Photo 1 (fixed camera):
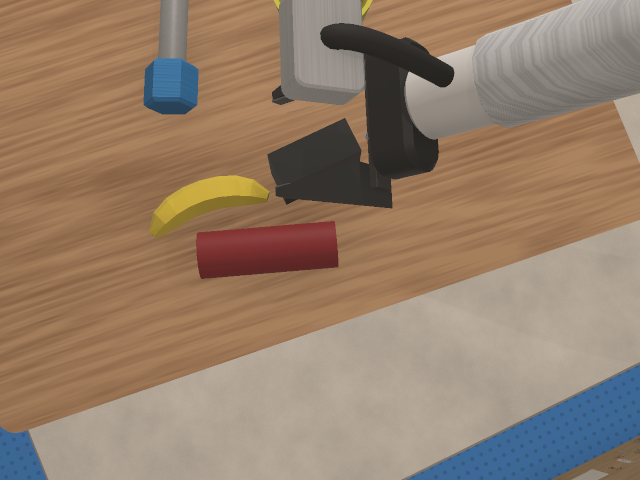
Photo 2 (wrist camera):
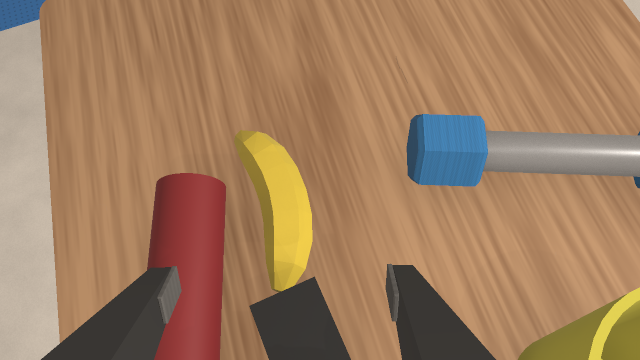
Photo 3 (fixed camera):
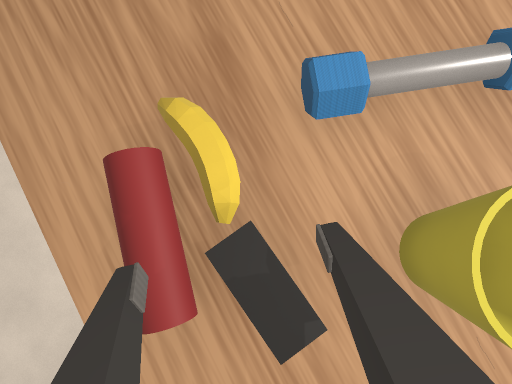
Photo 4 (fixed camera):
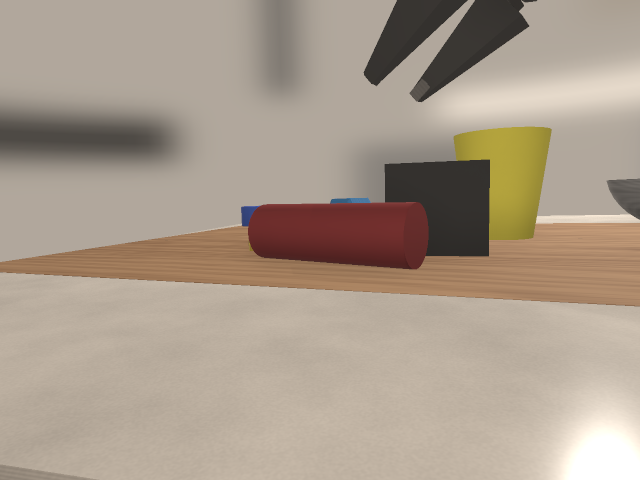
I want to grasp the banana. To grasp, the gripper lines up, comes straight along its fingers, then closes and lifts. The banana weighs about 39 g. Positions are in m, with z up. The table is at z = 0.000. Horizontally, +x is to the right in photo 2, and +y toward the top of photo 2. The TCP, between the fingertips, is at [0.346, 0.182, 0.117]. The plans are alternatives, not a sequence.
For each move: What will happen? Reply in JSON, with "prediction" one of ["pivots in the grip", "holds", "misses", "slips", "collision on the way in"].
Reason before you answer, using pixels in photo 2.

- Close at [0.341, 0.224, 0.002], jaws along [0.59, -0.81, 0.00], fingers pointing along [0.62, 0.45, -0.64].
Open fingertips: [265, 202] and [327, 287]
Their height above the table: 0.002 m
Way in: a finger hits the rod at [172, 232].
Answer: {"prediction": "collision on the way in"}

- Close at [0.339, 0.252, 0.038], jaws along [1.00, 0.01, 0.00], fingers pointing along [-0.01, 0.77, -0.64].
Open fingertips: [228, 173] and [346, 172]
Their height above the table: 0.038 m
Way in: clear.
Between the pads: nothing. They close 0.013 m to the side of it.
Answer: {"prediction": "misses"}
